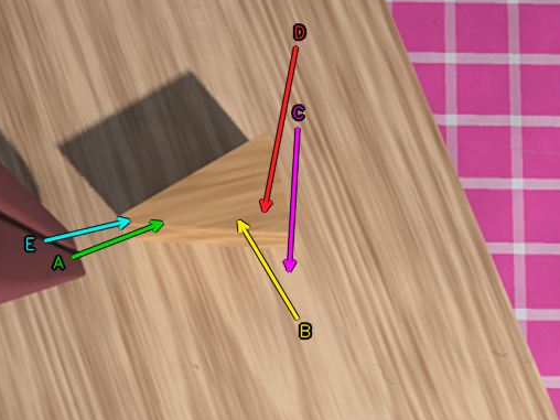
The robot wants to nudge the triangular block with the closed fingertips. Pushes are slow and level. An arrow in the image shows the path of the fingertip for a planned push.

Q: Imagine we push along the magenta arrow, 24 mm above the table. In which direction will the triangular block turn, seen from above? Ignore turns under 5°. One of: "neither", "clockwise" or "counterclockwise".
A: clockwise
